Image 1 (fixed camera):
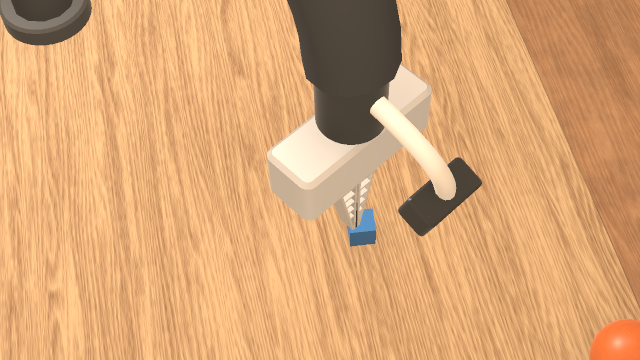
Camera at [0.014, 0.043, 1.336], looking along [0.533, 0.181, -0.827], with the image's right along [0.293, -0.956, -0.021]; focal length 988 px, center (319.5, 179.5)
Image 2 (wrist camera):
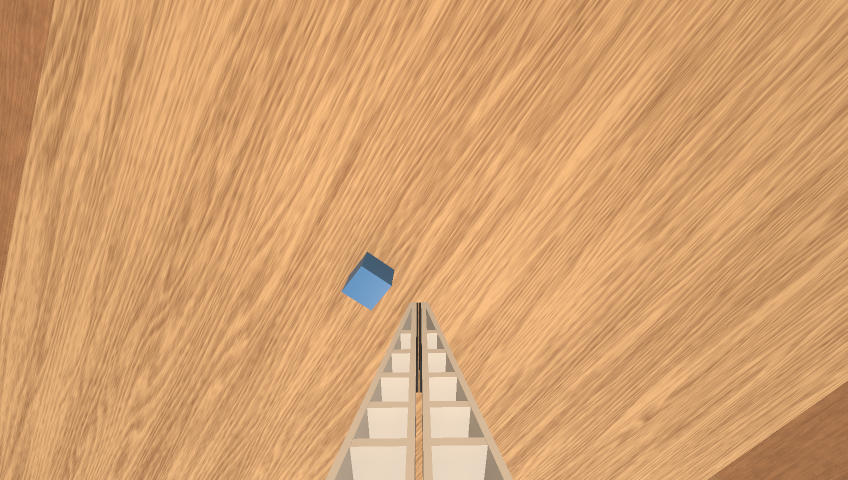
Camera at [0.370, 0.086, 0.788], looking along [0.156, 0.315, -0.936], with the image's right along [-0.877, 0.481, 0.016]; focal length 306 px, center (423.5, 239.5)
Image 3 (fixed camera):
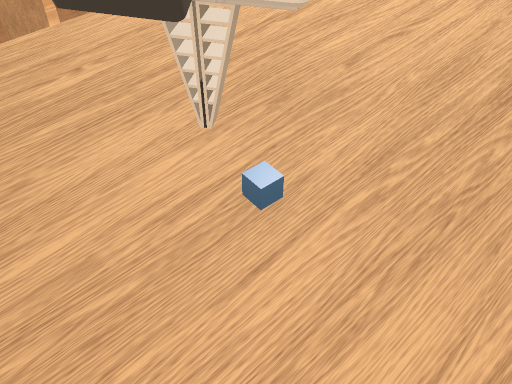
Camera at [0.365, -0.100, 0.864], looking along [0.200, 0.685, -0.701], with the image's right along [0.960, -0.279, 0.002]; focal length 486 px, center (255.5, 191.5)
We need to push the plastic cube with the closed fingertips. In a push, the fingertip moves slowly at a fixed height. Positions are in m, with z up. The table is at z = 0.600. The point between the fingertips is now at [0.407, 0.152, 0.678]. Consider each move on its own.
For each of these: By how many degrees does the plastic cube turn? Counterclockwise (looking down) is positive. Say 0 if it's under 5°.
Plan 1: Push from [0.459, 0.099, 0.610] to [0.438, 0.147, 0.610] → -44
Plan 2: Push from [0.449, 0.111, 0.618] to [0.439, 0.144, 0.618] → -29
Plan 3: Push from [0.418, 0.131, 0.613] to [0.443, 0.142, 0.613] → 38
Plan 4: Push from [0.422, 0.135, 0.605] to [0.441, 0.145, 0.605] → 37
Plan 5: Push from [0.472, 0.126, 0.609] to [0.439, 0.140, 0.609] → -34
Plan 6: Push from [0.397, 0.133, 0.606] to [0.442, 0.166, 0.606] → -58
